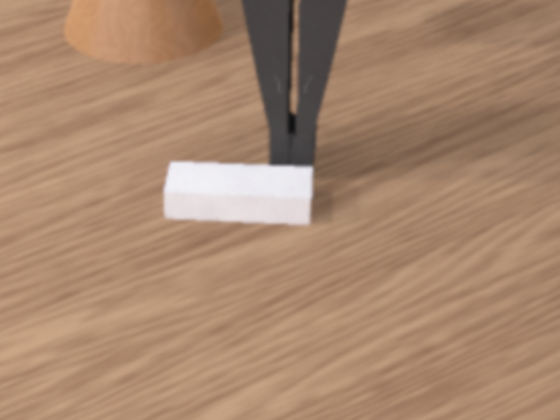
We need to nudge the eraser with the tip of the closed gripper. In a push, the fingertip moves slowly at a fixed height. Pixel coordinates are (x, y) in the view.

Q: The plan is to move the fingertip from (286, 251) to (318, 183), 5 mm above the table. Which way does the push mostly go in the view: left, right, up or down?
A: up

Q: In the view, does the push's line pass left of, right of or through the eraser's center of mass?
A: Right of it

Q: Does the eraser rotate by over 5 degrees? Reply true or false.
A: true
